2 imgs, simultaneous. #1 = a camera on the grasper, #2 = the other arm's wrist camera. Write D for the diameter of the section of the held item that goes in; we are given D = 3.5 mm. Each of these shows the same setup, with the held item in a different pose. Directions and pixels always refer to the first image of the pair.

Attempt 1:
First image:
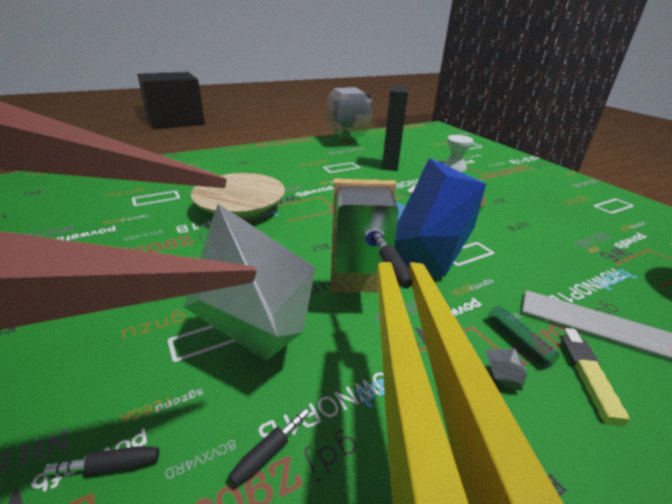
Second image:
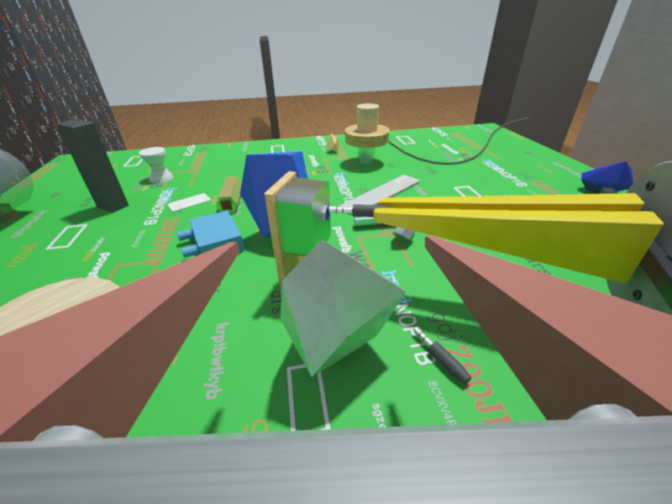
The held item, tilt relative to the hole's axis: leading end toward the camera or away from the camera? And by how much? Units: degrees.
Toward, 4 degrees

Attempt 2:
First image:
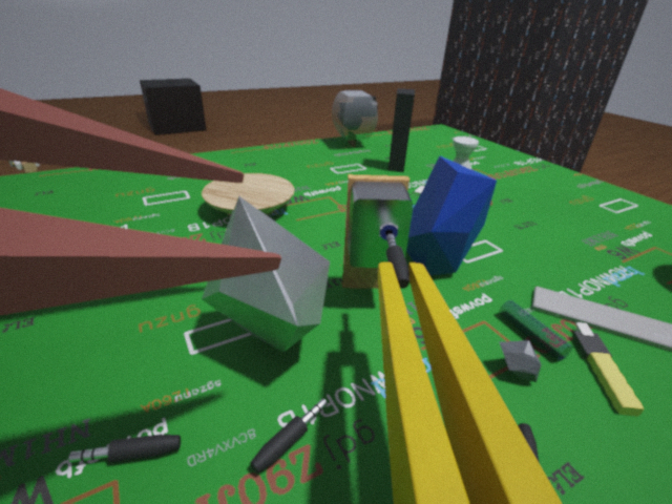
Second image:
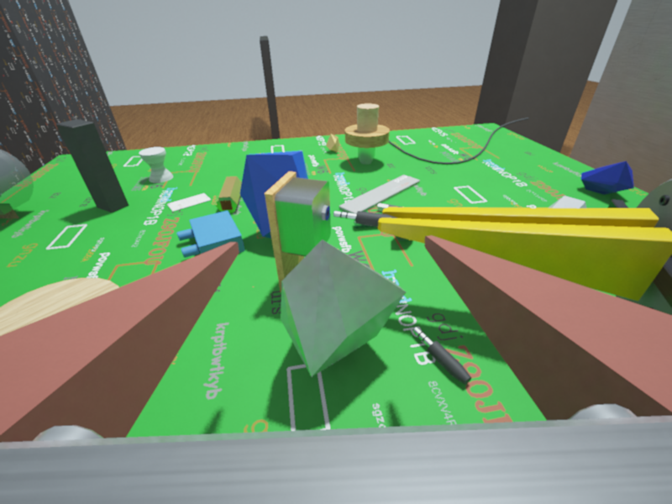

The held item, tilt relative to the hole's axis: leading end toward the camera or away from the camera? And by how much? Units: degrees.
0 degrees

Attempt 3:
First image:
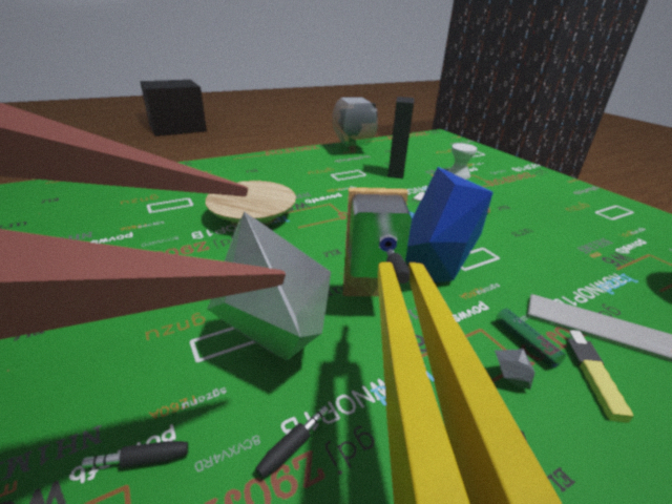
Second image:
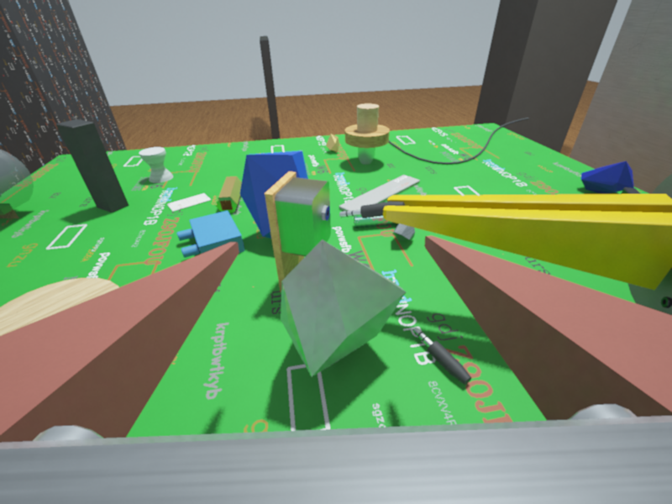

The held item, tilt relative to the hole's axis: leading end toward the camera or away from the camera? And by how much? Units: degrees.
Away, 17 degrees

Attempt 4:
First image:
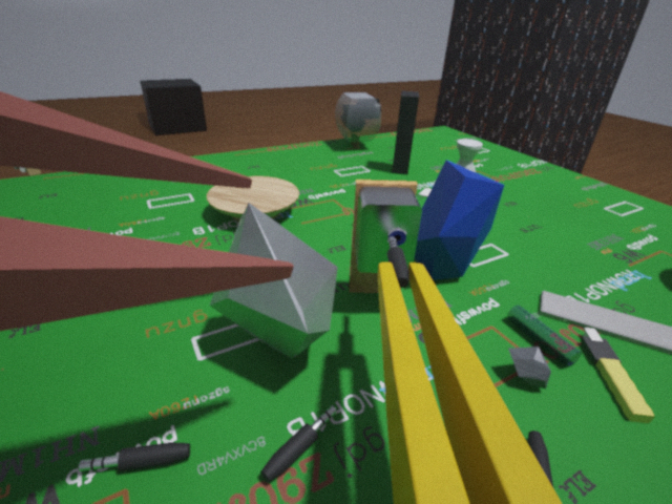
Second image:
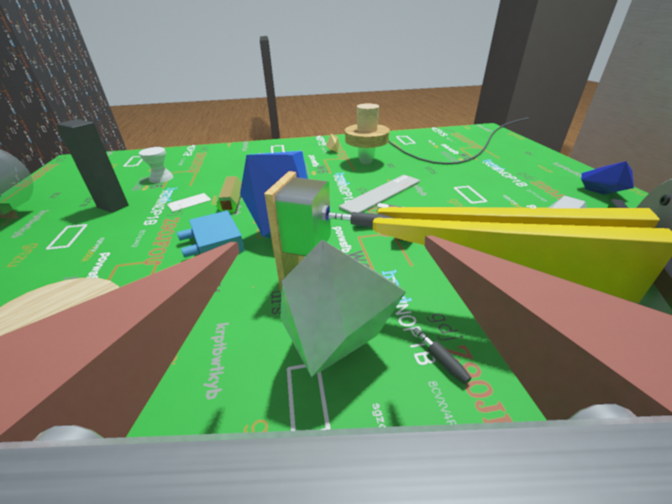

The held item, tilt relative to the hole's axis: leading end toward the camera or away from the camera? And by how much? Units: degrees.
Away, 4 degrees

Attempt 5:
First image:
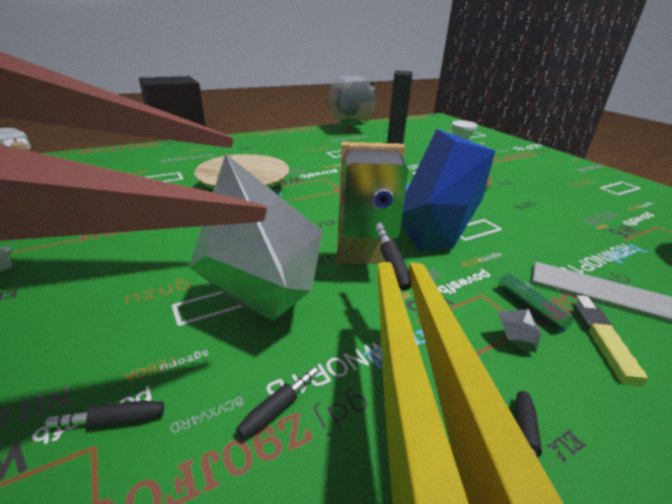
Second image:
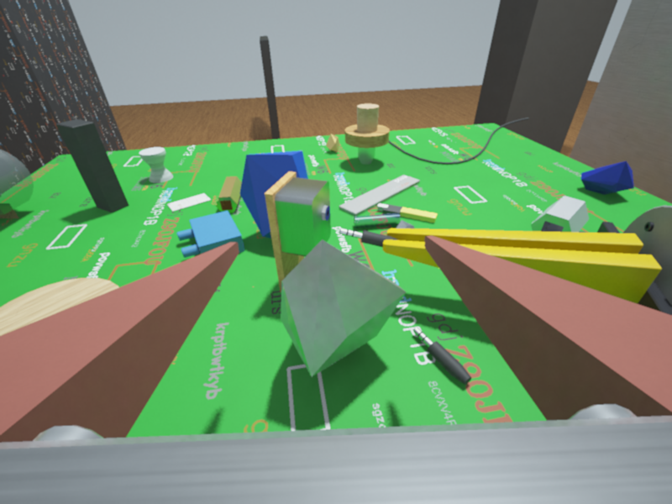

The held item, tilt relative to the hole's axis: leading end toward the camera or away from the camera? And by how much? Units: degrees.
Toward, 17 degrees
